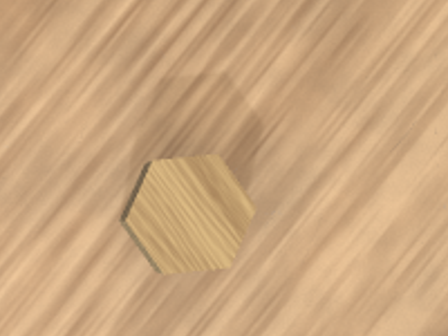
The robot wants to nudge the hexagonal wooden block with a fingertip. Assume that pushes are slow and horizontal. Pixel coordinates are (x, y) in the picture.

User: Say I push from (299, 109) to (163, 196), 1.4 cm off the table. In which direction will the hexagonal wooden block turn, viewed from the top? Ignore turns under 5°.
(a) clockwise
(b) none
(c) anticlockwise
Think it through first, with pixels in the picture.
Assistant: In the picture, it goes mostly left.
The center of mass is at (186, 214).
The push's line passes above the center of mass.
Pushing left, above the center of mass, turns it counterclockwise.
Answer: c
